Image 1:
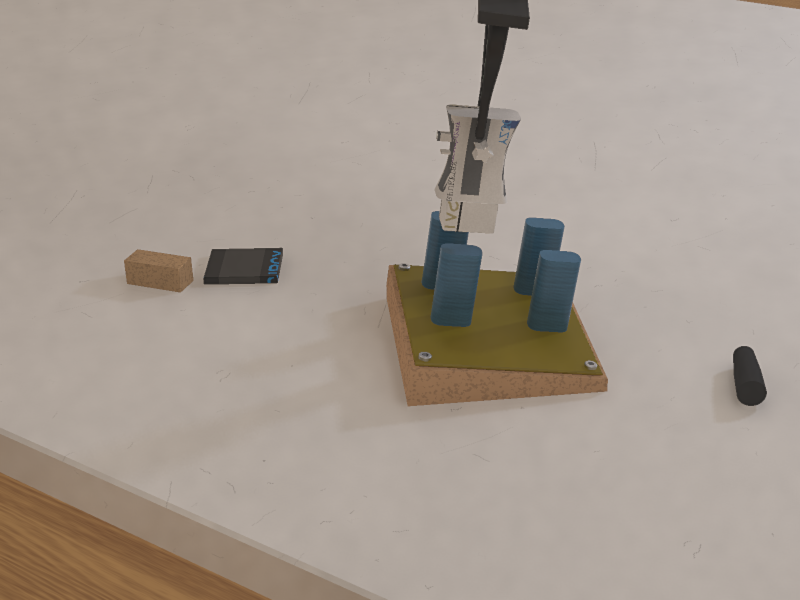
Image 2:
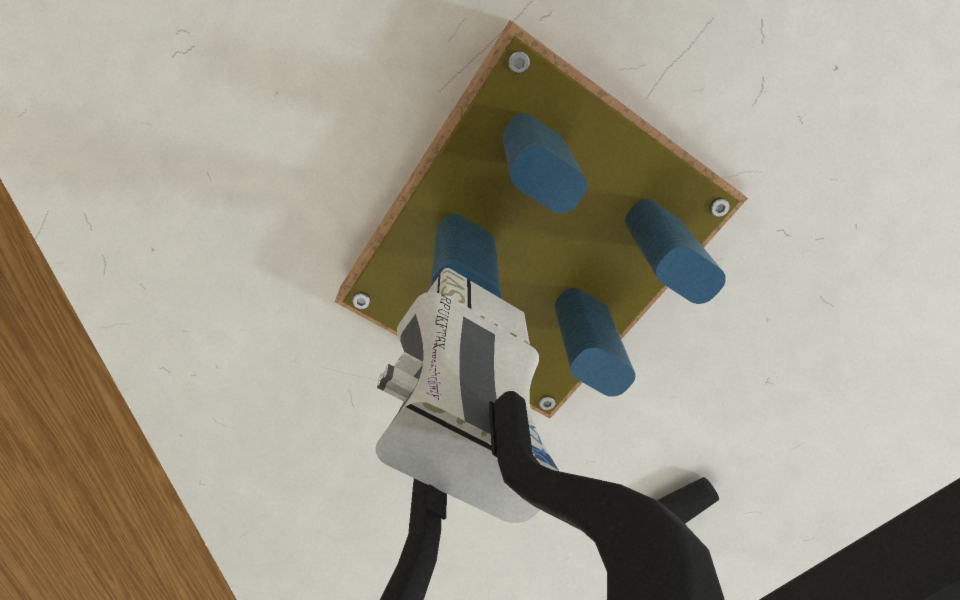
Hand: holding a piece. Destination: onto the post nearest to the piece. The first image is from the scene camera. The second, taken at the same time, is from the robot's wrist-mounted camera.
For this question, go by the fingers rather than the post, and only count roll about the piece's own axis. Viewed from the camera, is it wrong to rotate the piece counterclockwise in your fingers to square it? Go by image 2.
Yes
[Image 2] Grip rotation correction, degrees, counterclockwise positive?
-9°
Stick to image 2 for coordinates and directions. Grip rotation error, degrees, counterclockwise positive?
+9°
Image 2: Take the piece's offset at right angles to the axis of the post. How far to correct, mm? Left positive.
0.7 mm
